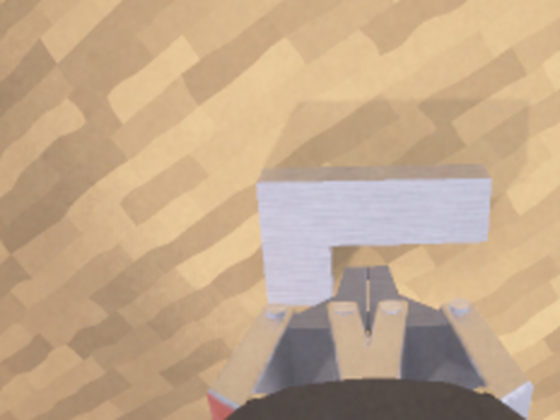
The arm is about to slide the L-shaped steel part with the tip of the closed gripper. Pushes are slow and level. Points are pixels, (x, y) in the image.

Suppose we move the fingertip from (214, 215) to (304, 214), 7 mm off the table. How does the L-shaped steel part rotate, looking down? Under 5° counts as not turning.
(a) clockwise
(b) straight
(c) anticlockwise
b
